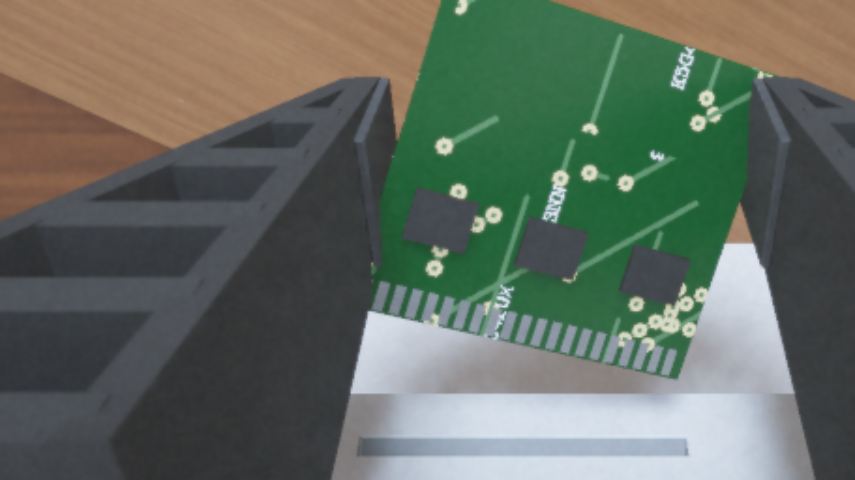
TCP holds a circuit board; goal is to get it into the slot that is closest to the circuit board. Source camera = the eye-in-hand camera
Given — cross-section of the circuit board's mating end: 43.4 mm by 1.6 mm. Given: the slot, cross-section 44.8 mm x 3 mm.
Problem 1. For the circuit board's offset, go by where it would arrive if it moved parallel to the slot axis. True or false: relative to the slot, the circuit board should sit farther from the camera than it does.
False
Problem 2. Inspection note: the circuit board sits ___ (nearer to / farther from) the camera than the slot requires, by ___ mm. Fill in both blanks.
Farther from, 1 mm
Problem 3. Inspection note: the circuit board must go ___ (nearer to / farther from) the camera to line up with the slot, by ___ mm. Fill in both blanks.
Nearer to, 1 mm
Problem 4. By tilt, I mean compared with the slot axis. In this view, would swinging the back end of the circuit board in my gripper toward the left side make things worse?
No
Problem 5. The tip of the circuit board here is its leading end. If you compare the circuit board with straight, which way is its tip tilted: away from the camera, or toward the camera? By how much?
Toward the camera, 22 degrees
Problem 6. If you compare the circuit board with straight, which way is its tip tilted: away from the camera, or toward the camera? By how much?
Toward the camera, 22 degrees
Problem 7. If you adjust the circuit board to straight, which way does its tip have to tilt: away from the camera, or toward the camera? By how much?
Away from the camera, 22 degrees
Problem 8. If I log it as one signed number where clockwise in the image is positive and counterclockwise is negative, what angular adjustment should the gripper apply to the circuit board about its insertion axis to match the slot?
8°
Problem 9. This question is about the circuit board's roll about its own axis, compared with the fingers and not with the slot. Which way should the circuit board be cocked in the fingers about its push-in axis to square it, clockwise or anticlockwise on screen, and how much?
clockwise, 12°
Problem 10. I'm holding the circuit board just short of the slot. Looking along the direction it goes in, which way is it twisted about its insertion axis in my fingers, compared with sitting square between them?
Counterclockwise
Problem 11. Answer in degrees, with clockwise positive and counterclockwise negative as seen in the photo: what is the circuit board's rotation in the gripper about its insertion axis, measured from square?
-12°
